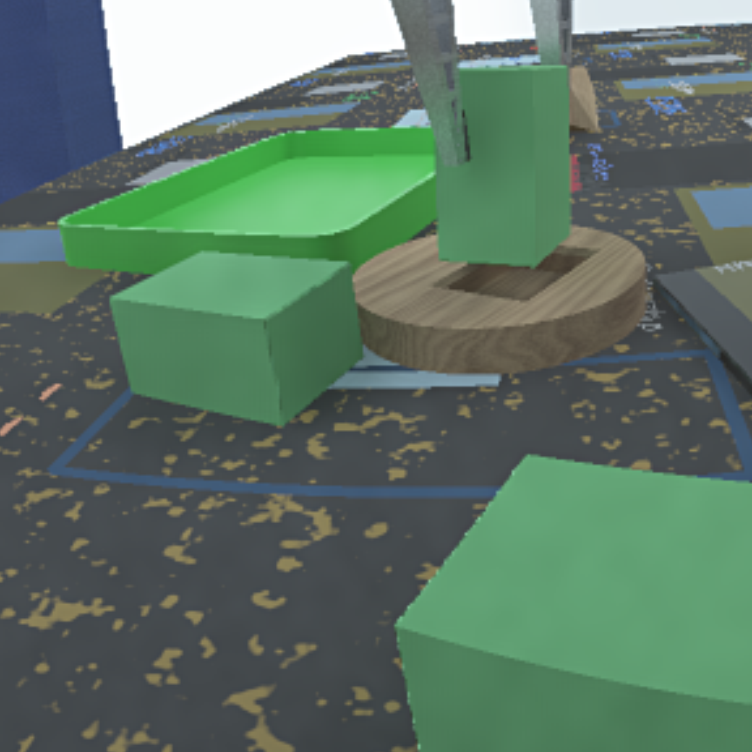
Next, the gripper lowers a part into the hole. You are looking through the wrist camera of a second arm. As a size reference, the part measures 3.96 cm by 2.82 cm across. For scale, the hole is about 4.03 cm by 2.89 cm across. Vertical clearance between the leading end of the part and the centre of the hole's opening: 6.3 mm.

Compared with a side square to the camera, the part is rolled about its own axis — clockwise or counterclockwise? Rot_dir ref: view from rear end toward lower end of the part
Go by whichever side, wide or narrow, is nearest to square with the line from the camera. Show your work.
Across its lower end, its midline runs from (465, 245) to (552, 250)
Square to the camera, that would run from (462, 249) to (554, 247)
So it's rolled about 18° clockwise
So: clockwise
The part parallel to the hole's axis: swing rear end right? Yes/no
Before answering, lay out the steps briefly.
Lower end at (508, 248)
50 mm back along its center line: (504, 77)
If it were straight, that would be at (493, 79)
The difference has a component of 11.0 px right
At about 3.51 px/mm, that's 11.0 / 3.51 = 3.1 mm
Its rear end leans asin(3.1 / 50) = 4° that way, so its lower end points left
So: no
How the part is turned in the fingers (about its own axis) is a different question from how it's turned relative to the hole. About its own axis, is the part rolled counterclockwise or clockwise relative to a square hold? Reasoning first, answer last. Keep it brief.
Across its lower end, its midline runs from (465, 245) to (552, 250)
Square in the fingers, that would run from (472, 242) to (546, 253)
So it's rolled about 18° counterclockwise
So: counterclockwise
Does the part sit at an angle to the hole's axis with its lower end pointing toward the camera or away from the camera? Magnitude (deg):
toward, 5°
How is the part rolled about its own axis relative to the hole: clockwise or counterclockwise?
counterclockwise
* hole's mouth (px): (517, 267)
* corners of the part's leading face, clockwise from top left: (441, 261), (486, 232), (568, 236), (534, 267)
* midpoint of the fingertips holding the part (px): (511, 139)
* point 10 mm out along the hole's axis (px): (515, 235)
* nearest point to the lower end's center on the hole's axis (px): (516, 247)
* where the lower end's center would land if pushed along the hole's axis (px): (510, 268)
